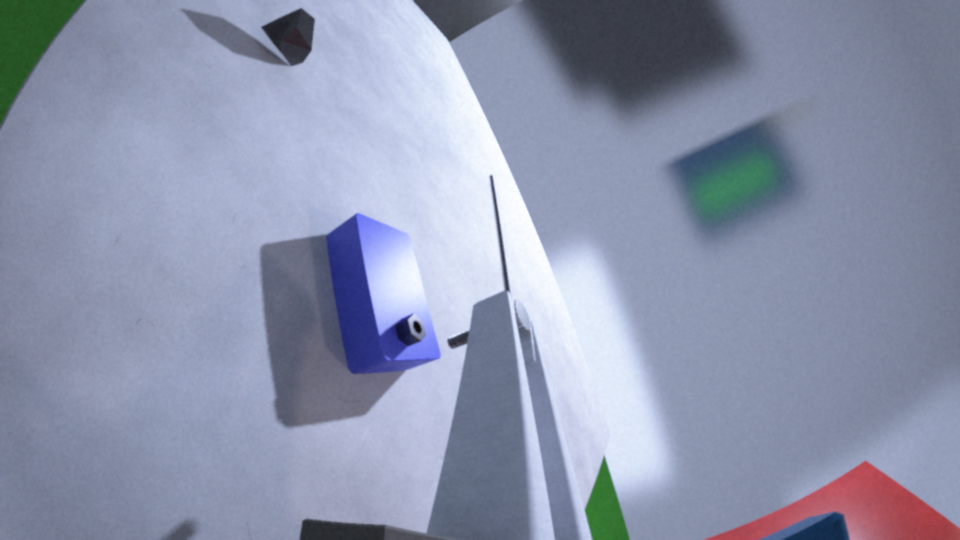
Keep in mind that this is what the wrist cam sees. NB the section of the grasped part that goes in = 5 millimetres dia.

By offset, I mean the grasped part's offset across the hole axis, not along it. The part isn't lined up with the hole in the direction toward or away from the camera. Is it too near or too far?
Too near

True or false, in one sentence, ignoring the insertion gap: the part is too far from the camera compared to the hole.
False, it is not too far from the camera.

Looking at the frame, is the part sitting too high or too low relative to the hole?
Too low
